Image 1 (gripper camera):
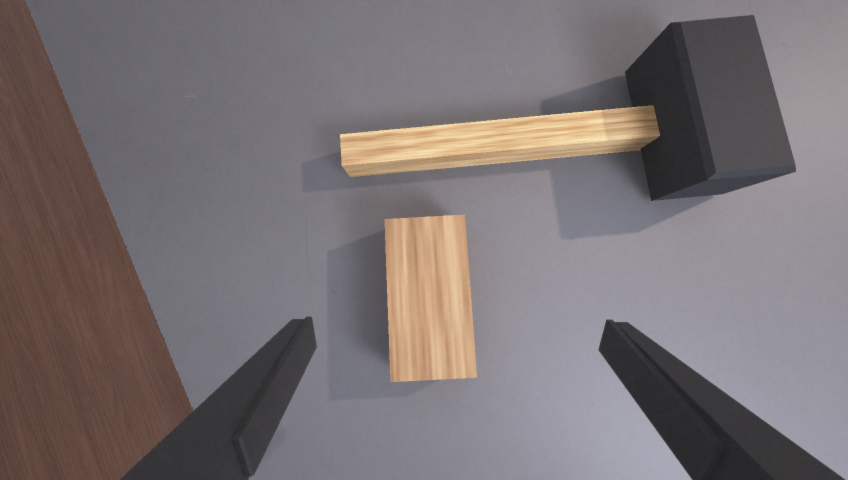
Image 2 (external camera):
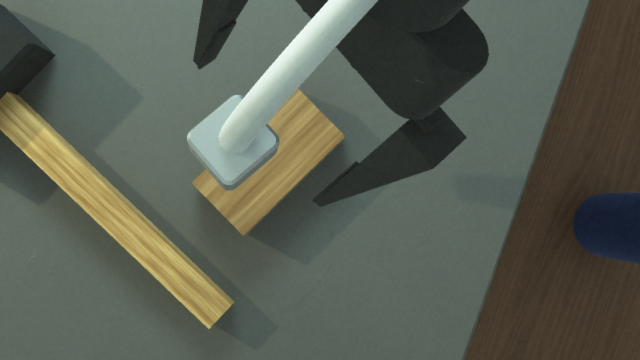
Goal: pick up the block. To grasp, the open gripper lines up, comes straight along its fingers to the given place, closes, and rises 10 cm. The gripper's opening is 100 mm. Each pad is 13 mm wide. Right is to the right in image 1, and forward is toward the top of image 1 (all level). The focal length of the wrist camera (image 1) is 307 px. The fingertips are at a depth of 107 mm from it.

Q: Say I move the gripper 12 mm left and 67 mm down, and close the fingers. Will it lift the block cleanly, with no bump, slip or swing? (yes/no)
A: no
